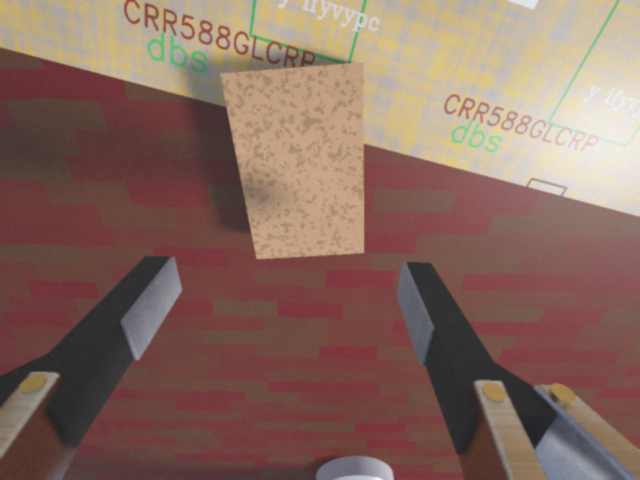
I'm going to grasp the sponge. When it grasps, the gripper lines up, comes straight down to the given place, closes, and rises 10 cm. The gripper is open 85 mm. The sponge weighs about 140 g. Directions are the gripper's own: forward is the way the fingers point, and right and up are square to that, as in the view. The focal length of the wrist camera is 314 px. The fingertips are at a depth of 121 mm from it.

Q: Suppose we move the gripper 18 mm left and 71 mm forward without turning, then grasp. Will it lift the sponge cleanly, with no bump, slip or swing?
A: No

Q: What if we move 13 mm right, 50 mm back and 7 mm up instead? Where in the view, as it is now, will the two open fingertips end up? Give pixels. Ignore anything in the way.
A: (143, 373) and (503, 380)

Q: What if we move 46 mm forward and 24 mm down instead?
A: (220, 261) and (374, 265)
